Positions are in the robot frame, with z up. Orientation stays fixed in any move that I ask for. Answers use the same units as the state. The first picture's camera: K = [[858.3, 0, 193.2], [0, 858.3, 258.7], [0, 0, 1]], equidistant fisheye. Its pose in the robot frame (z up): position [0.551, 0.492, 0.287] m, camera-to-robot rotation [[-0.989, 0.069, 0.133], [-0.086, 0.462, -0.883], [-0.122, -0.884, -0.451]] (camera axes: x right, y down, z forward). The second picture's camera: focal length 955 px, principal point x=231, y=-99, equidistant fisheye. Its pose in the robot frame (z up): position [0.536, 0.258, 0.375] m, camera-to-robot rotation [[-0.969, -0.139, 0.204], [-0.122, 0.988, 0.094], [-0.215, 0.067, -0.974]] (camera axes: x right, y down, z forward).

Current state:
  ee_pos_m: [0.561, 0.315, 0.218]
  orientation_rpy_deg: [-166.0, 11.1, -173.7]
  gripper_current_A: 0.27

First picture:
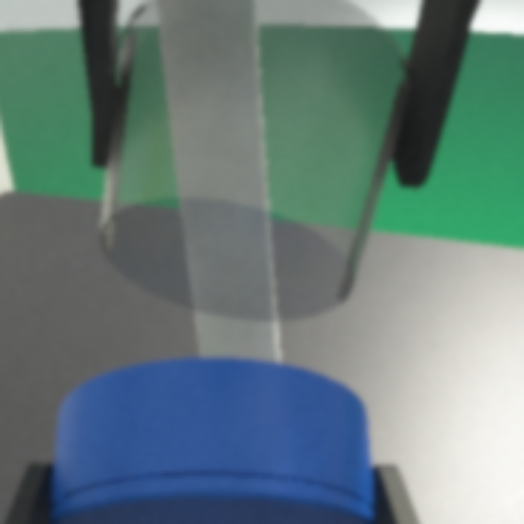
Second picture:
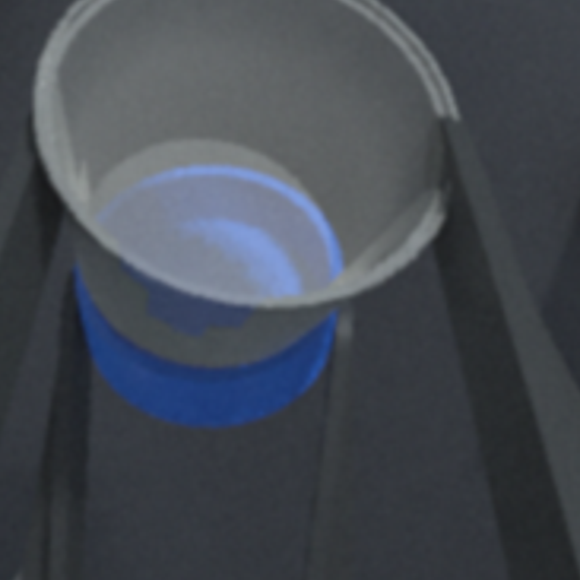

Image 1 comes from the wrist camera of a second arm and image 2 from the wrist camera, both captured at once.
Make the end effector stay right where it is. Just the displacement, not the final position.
[0.000, 0.000, 0.000]
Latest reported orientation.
[-166.0, 11.1, -173.7]
